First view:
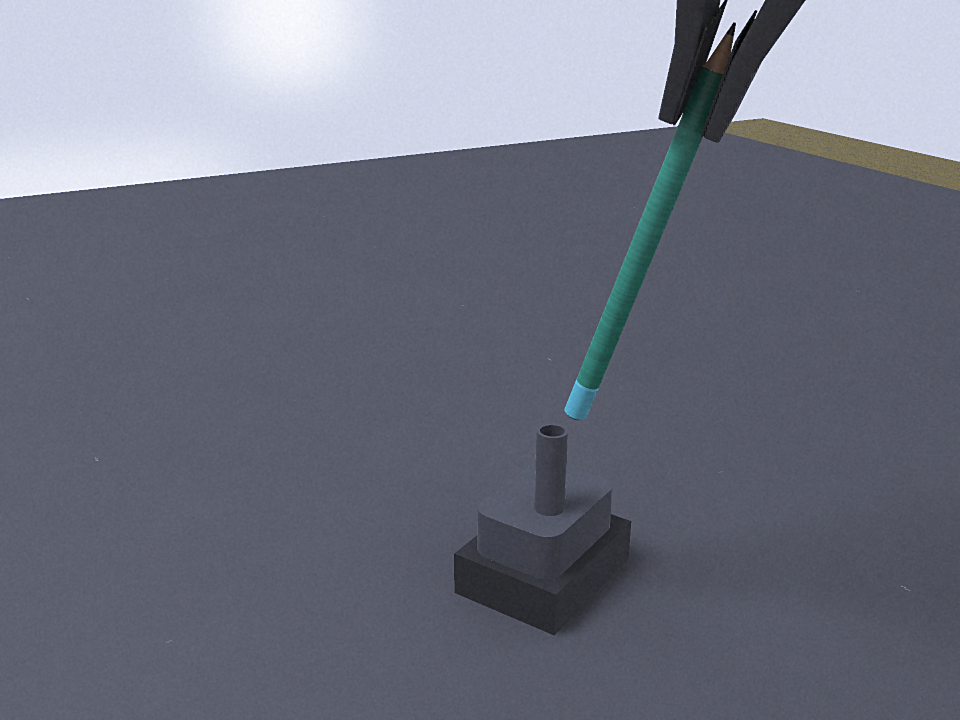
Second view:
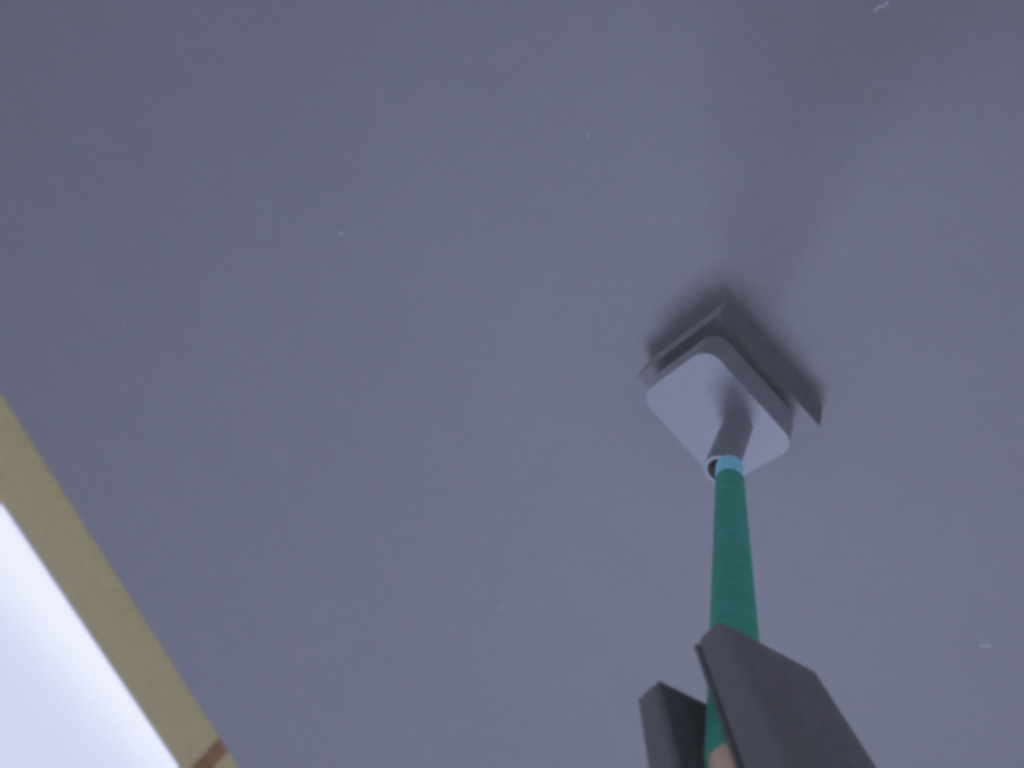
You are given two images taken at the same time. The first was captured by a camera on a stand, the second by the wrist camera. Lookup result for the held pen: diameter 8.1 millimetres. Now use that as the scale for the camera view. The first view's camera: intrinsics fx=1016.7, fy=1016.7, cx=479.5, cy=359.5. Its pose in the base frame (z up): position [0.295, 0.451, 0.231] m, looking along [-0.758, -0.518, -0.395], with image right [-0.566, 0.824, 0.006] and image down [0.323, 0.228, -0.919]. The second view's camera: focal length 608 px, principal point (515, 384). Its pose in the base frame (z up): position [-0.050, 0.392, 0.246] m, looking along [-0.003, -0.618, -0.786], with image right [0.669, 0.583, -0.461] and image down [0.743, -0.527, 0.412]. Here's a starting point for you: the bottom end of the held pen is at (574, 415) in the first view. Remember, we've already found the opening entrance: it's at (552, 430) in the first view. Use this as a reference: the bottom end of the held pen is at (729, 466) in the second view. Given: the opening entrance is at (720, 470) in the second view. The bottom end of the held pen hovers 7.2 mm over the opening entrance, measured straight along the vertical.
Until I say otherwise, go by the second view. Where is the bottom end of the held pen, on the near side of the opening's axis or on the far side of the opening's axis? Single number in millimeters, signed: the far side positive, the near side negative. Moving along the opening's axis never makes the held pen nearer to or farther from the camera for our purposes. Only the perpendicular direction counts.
-7.4

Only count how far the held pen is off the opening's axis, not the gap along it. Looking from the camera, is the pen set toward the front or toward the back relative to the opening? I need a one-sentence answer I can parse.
It is set toward the front.
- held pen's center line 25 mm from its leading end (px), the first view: (599, 355)
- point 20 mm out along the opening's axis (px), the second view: (707, 504)

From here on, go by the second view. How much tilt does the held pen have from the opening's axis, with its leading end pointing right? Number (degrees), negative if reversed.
-6

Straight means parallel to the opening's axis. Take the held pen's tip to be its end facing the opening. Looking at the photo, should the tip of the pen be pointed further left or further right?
It should be pointed further right.

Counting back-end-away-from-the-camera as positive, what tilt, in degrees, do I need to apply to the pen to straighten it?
16 degrees

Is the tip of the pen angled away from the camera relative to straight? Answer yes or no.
yes
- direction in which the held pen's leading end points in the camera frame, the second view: [0.32, -0.19, 0.93]
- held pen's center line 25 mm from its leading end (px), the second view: (730, 494)

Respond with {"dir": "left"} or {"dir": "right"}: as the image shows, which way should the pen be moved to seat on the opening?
{"dir": "left"}

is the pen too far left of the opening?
no
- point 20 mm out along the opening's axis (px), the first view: (554, 379)
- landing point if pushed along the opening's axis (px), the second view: (733, 455)
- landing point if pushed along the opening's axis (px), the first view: (573, 433)
